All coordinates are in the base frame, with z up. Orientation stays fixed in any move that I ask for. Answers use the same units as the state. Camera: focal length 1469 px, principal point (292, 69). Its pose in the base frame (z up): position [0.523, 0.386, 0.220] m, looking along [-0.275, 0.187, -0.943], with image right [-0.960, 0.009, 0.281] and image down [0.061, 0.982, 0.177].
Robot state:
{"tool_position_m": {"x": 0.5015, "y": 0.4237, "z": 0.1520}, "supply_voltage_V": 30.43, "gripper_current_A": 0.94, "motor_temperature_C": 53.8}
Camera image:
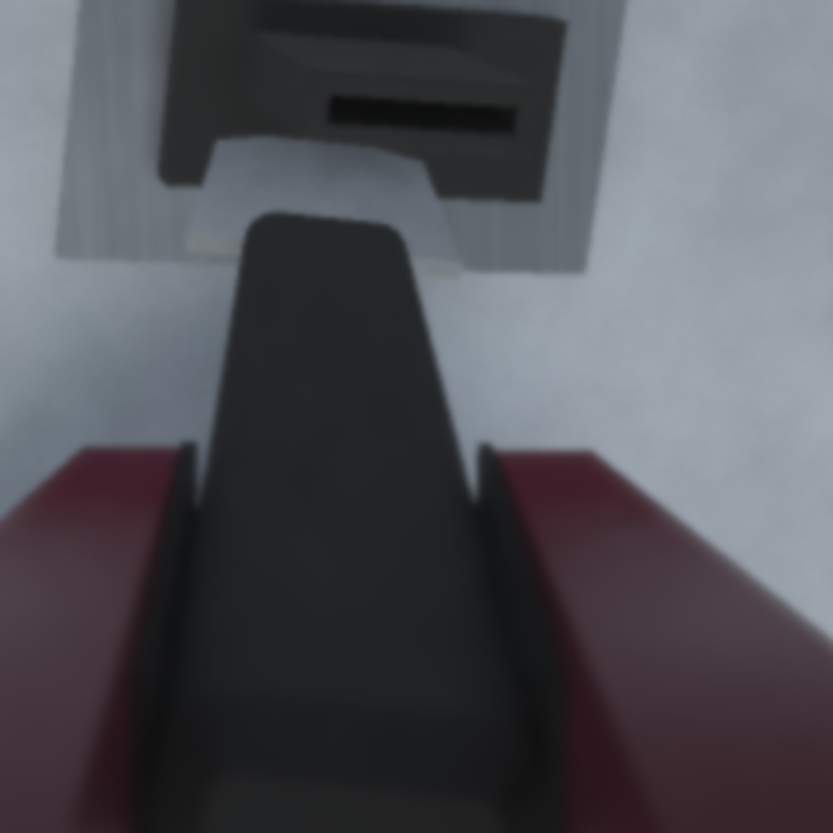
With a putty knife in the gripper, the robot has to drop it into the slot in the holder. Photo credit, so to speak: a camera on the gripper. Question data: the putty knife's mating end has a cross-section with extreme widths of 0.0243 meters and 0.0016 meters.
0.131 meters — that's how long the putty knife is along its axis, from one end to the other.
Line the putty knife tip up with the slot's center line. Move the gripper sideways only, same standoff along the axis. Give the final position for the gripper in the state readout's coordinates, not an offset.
{"x": 0.4848, "y": 0.4226, "z": 0.1520}
